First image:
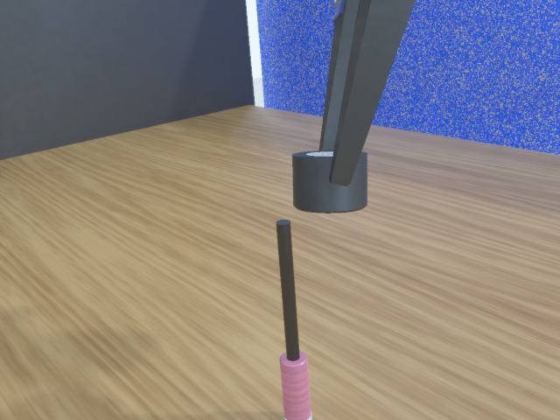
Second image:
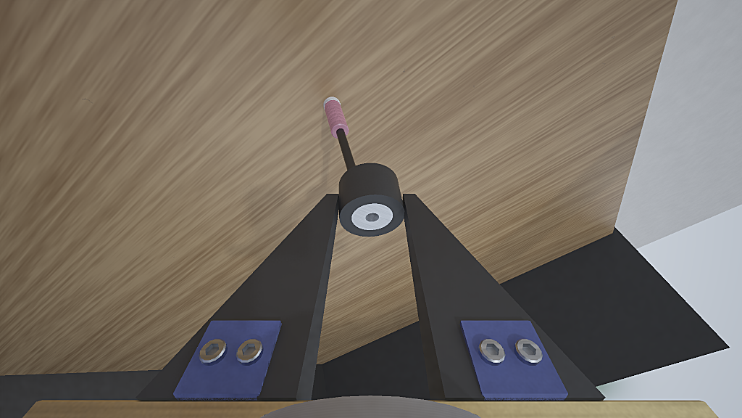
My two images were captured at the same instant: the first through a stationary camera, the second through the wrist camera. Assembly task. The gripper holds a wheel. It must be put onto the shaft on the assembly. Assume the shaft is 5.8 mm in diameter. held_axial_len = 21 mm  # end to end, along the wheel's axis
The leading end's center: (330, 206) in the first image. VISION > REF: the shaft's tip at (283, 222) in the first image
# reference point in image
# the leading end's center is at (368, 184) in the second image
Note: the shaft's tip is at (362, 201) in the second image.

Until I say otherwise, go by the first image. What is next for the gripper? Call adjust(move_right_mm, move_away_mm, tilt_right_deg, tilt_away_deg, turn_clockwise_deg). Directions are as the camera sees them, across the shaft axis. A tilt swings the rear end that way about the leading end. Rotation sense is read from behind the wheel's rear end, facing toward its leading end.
adjust(-18.9, 0.2, -2, -10, 0)
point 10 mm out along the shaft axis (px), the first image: (281, 198)
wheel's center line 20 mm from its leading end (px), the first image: (329, 155)
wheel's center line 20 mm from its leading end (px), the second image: (372, 216)
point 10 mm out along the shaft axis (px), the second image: (366, 215)
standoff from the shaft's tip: 6 mm
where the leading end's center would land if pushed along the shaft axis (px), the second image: (365, 177)
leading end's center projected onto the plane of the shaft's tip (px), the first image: (330, 219)
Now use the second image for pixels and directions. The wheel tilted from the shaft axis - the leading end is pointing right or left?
right
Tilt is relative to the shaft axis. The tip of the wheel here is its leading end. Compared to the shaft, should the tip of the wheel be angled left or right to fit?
Left.
